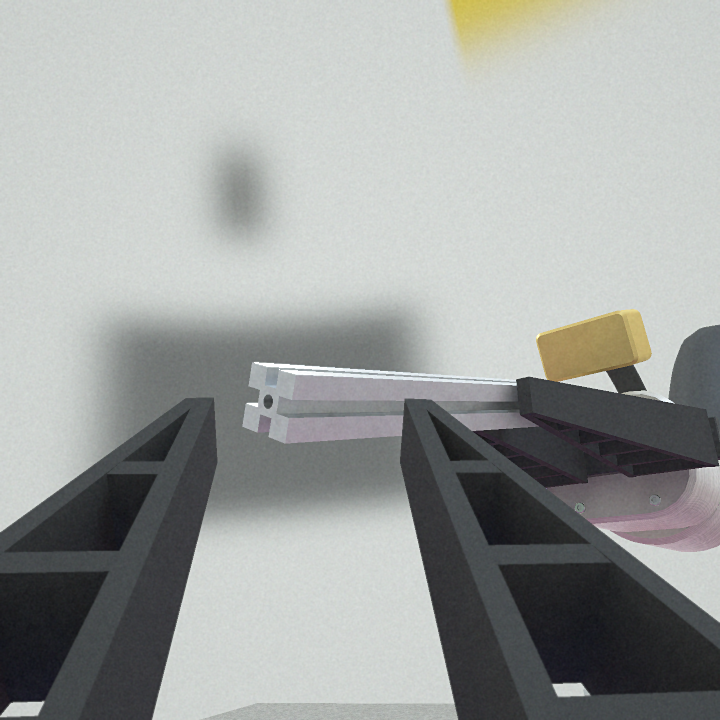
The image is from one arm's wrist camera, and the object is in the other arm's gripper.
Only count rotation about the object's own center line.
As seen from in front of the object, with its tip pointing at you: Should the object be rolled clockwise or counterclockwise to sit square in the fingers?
Counterclockwise
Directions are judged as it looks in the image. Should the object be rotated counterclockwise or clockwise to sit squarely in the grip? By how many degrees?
24° counterclockwise
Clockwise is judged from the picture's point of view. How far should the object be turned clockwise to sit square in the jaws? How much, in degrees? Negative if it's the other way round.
-24
